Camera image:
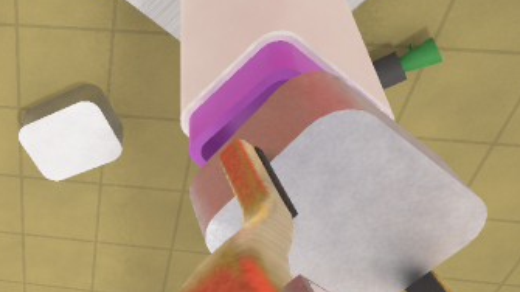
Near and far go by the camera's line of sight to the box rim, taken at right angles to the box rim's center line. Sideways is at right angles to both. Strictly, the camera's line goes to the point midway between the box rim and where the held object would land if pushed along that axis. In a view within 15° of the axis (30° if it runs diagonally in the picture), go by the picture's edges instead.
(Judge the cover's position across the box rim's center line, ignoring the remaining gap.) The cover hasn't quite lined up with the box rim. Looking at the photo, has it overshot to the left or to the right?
It has overshot to the right.
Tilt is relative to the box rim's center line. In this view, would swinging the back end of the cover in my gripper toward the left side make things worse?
No
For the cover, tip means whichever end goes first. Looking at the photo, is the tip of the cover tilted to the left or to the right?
To the left.
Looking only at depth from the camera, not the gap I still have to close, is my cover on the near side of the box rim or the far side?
It's on the near side.
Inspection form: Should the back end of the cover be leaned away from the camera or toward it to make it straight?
The back end should be leaned 2° away from the camera.
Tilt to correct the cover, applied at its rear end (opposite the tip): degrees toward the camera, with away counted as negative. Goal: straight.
-2°
